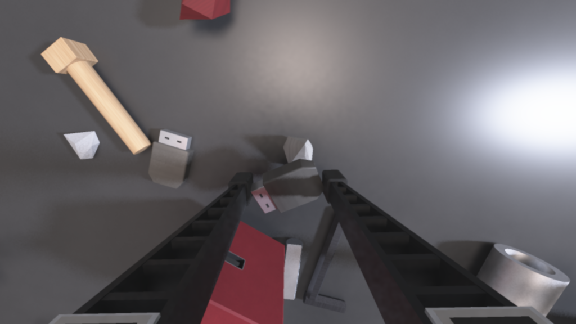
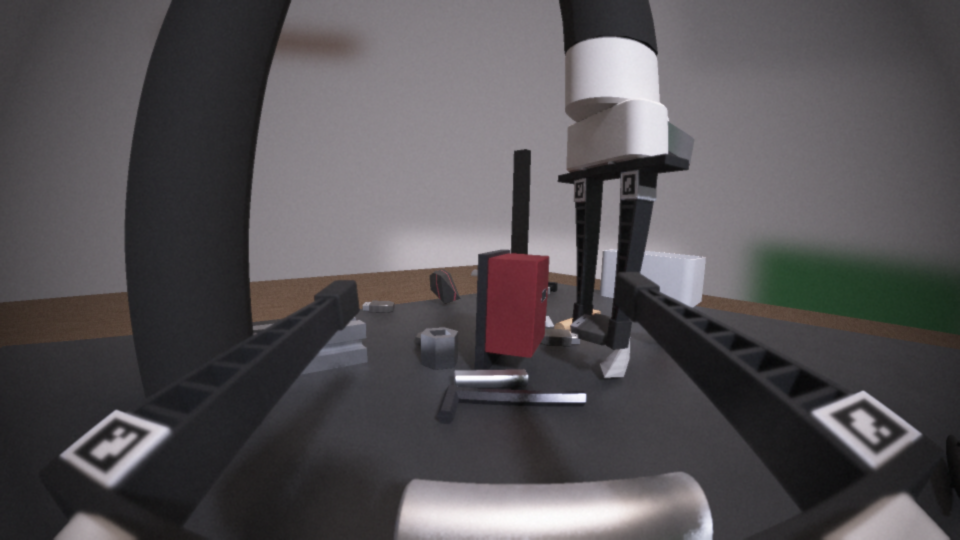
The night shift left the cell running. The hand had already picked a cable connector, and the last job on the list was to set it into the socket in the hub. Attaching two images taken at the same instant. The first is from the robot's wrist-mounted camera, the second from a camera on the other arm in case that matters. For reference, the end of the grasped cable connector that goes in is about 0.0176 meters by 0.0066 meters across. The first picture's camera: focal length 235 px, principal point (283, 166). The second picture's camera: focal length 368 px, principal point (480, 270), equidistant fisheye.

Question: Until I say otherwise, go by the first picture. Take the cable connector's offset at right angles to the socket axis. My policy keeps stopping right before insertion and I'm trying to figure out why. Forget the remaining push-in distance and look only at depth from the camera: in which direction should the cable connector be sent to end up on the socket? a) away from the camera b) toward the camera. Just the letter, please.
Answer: b
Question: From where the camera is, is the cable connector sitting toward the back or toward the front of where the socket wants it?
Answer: back
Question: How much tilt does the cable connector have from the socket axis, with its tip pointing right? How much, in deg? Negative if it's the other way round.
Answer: -35
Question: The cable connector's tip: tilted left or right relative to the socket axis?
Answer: Left
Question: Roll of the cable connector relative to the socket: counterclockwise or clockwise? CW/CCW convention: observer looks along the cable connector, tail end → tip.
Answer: Counterclockwise
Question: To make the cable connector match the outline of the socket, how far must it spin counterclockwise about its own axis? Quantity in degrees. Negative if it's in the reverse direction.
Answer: -19
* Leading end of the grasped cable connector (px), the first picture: (257, 199)
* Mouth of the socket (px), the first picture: (227, 256)
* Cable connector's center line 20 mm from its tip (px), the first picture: (291, 185)
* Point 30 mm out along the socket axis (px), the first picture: (258, 209)
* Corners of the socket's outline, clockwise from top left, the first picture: (213, 243), (244, 260), (242, 269), (208, 251)
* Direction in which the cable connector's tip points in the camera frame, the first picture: [-0.92, 0.37, 0.14]
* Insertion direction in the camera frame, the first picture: [-0.53, 0.82, 0.23]
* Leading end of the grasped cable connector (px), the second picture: (577, 323)
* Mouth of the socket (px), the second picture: (544, 295)
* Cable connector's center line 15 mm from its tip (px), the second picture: (594, 327)
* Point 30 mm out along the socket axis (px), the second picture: (585, 298)
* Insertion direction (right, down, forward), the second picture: [-0.94, -0.07, 0.33]
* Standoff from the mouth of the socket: 26 mm
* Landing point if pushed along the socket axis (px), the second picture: (542, 319)
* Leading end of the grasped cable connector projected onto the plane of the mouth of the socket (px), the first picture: (234, 235)
